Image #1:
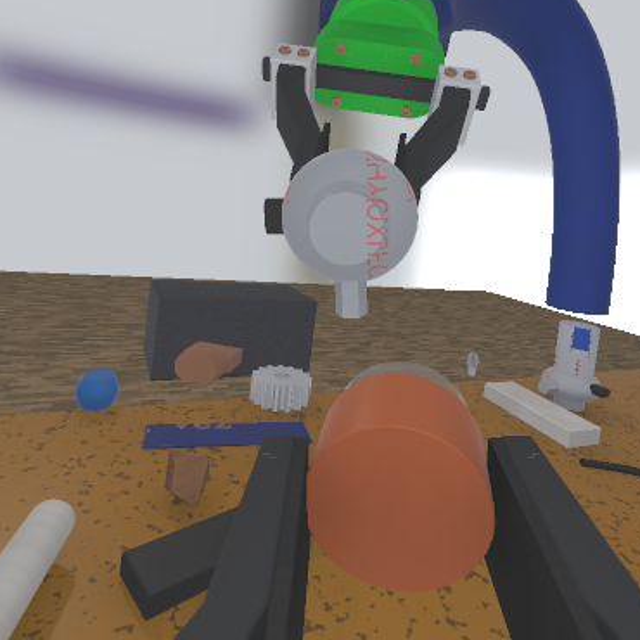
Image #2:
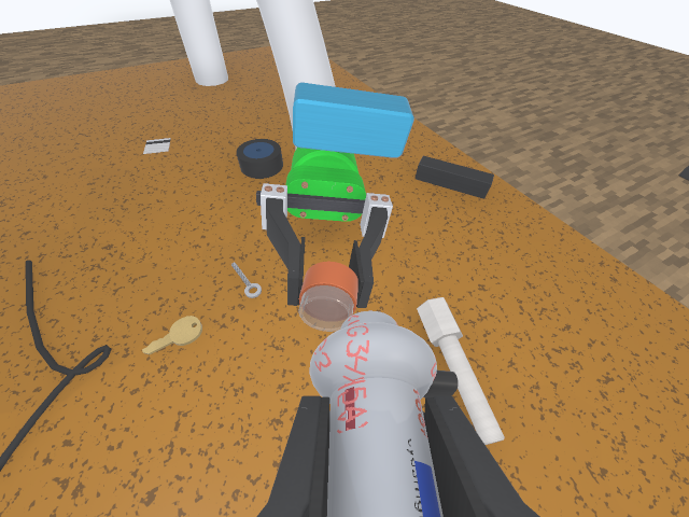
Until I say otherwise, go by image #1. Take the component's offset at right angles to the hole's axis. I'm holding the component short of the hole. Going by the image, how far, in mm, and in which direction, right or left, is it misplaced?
24.3 mm, left

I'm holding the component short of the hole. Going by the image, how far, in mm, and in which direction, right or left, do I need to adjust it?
24.3 mm, right

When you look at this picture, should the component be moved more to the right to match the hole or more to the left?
right

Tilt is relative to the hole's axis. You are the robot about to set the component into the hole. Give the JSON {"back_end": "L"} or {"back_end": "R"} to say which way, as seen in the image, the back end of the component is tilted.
{"back_end": "L"}

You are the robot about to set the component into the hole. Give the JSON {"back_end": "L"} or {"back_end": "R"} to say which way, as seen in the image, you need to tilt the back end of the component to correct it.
{"back_end": "R"}

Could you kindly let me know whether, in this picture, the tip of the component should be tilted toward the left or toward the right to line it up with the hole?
The tip should be tilted toward the left.

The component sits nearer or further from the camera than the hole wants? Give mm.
Nearer, 28.3 mm.

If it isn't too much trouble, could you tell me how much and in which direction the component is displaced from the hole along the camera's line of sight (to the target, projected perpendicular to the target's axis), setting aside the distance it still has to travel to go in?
28.3 mm toward the camera
